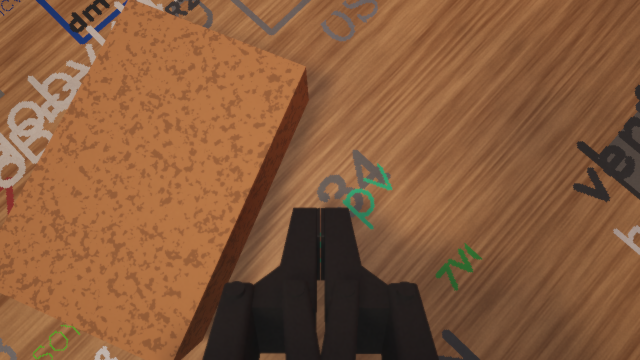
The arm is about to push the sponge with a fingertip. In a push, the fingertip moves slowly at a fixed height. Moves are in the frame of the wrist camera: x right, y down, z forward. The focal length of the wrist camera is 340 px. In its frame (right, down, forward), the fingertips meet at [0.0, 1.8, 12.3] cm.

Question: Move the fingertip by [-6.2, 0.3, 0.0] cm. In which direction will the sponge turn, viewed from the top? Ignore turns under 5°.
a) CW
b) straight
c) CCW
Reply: a
